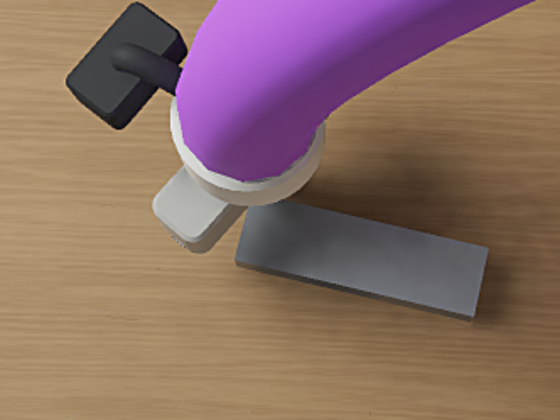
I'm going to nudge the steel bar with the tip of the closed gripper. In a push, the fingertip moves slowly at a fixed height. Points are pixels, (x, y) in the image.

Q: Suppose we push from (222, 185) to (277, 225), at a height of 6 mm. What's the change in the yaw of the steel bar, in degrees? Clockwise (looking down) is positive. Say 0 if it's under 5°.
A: 0
